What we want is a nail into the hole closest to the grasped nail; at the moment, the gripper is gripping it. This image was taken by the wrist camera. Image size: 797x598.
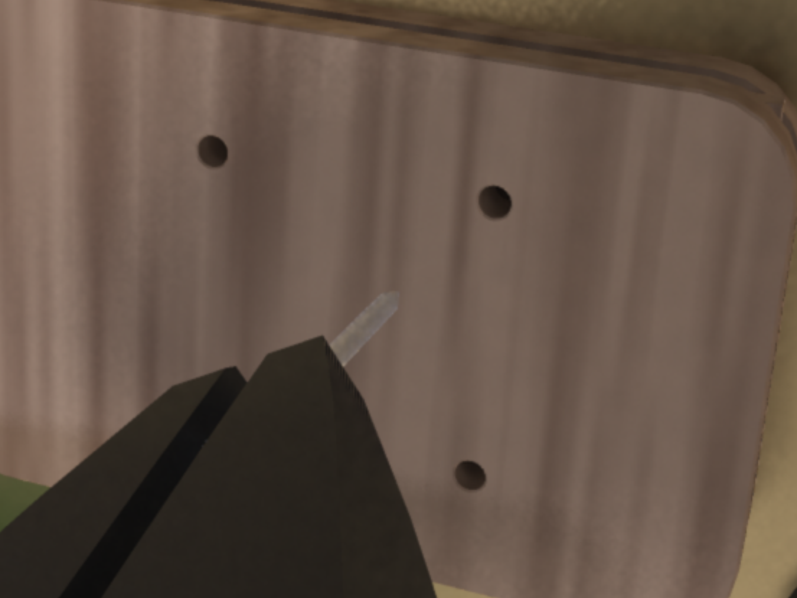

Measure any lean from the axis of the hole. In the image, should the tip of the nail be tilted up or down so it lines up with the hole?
up
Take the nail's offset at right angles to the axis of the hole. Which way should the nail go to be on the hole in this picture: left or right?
left
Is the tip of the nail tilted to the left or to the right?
The tip is tilted to the left.
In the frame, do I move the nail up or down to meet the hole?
down
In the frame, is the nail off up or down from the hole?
up
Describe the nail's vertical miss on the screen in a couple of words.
Too far up
